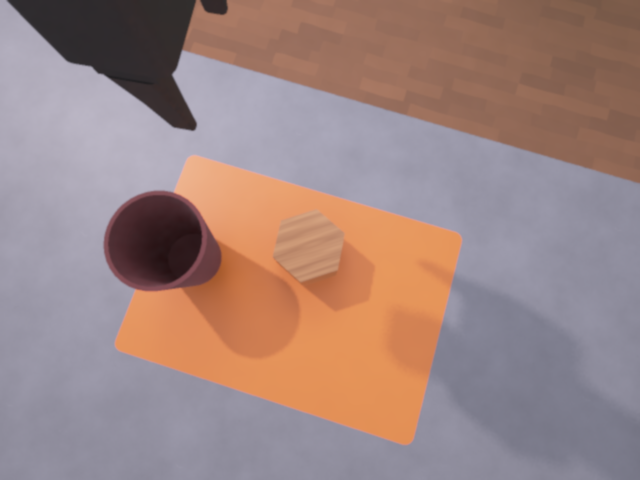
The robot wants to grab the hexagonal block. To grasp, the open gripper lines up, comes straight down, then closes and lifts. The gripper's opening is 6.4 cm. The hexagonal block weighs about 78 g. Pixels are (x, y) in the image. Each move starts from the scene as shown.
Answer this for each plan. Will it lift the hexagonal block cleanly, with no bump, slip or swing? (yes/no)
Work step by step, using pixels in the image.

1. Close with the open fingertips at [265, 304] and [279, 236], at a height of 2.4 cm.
Way in: a finger hits the hexagonal block at [283, 233].
Answer: no

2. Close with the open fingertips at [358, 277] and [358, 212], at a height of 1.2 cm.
Way in: clear.
Between the pads: nothing. They close 0.8 cm to the side of it.
Answer: no
